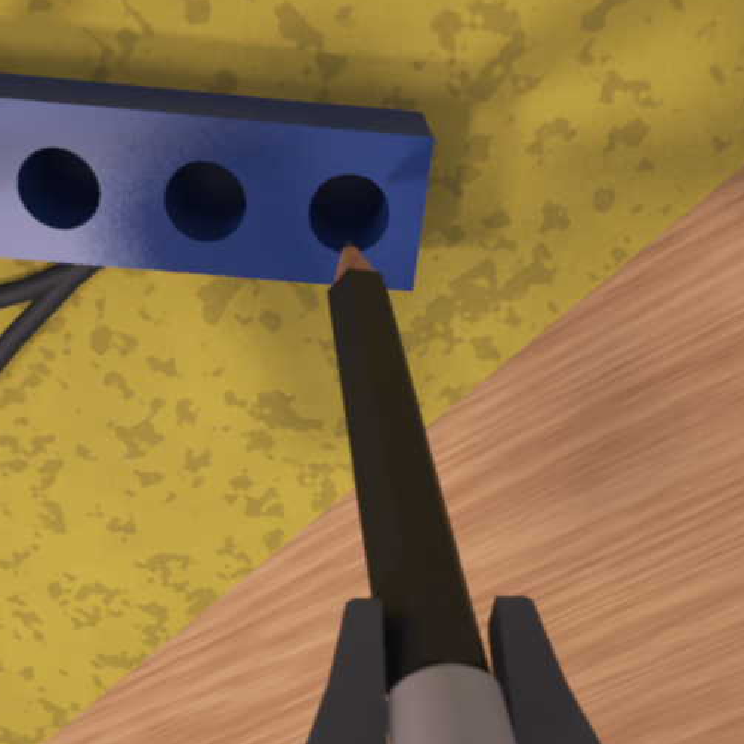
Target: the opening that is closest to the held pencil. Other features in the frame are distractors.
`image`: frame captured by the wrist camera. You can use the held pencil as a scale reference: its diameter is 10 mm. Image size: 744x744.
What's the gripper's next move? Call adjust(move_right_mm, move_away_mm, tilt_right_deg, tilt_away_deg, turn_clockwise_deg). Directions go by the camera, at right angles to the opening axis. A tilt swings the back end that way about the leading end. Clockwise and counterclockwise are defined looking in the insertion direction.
adjust(0.5, 0.3, -3, -6, 0)
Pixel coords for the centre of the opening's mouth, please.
(349, 214)
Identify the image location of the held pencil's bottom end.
(347, 242)
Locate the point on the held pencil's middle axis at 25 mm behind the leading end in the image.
(361, 310)
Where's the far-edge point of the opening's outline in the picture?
(351, 253)
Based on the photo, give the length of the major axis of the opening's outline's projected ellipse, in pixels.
81
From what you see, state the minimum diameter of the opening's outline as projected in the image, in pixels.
79
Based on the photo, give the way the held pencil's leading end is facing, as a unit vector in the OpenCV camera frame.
[-0.08, -0.57, 0.82]
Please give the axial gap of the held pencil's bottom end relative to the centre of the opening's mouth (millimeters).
17
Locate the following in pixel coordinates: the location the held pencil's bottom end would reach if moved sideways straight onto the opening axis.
(350, 243)
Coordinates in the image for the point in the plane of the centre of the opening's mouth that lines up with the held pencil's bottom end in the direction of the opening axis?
(346, 213)
